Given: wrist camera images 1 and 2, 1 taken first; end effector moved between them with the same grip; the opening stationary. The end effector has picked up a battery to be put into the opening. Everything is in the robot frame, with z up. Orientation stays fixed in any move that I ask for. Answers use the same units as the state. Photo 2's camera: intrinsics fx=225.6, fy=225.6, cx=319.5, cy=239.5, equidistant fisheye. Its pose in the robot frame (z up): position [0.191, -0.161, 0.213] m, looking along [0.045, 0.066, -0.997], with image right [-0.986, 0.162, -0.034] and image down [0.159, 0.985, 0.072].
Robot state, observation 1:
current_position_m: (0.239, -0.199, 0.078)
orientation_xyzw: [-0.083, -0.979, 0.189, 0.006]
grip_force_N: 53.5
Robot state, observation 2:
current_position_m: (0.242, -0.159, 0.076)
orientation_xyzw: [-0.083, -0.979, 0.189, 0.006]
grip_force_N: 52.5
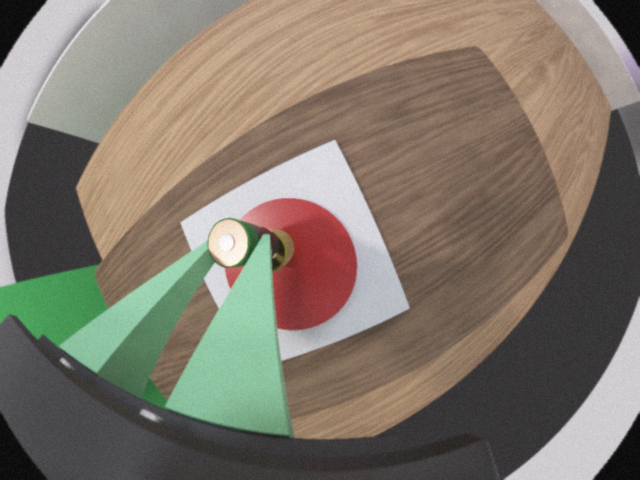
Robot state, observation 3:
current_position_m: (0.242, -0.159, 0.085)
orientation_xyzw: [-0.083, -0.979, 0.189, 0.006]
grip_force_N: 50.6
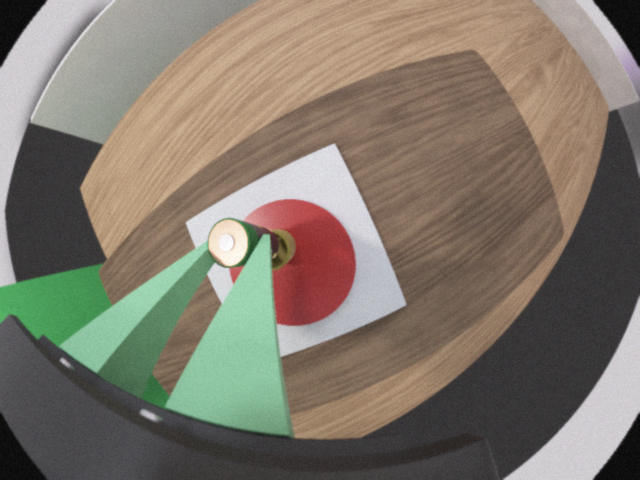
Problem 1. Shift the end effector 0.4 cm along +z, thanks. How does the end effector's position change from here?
(0.000, 0.000, 0.004)
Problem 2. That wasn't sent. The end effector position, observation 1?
(0.239, -0.199, 0.078)
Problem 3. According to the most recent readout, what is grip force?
50.6 N
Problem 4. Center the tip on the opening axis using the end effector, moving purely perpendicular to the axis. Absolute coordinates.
(0.240, -0.153, 0.085)
